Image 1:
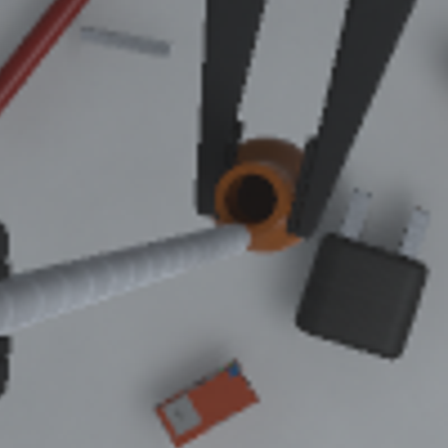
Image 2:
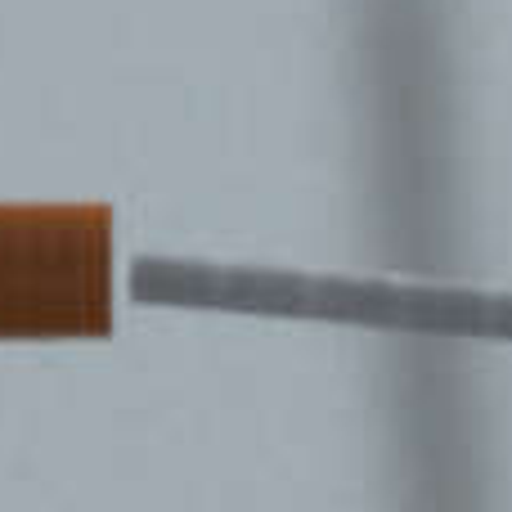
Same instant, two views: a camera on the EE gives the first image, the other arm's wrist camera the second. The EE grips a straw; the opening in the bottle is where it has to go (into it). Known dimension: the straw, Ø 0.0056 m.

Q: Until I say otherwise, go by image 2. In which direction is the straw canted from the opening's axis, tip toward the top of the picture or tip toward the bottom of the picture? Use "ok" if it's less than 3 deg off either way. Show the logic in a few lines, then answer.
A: Tip at (132, 275)
30 mm back along its center line: (415, 303)
If it were straight, that would be at (419, 273)
The difference has a component of 30.2 px toward the bottom of the picture
At about 9.62 px/mm, that's 30.2 / 9.62 = 3.1 mm
Its back end leans asin(3.1 / 30) = 6° that way, so its tip points toward the top of the picture
Final answer: up

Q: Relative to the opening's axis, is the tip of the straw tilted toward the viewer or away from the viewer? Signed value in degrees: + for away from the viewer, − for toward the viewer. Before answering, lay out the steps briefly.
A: If it were straight, the straw would be seen about 91° from end-on
It's seen about 93° from end-on
Its back end leans 93 - 91 = 2° away from the viewer, so its tip points toward the viewer
Final answer: -2

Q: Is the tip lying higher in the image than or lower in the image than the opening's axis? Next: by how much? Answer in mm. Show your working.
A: Tip at (132, 275), opening at (112, 270)
Gap along the axis ≈ 2.0 mm
Pushed straight in, it lands at (112, 275)
Its miss has a component of 4.4 px toward the bottom of the picture
Scale that way ≈ 10.03 px/mm
Offset = 4.4 / 10.03 = 0.4 mm
Final answer: lower, 0.4 mm
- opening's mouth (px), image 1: (250, 199)
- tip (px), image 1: (234, 238)
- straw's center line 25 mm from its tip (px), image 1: (206, 246)
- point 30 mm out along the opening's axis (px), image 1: (239, 203)
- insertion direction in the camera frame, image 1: [-0.03, 0.05, 1.00]
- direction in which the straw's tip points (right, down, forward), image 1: [0.08, 0.04, 1.00]
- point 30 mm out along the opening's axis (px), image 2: (413, 269)
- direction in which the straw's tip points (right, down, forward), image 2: [-0.99, -0.12, -0.11]
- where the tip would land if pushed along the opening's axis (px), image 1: (235, 237)

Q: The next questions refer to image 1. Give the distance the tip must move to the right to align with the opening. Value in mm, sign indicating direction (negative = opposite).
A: 2.8

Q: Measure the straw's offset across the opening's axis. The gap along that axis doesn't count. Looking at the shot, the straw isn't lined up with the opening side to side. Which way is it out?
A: Left
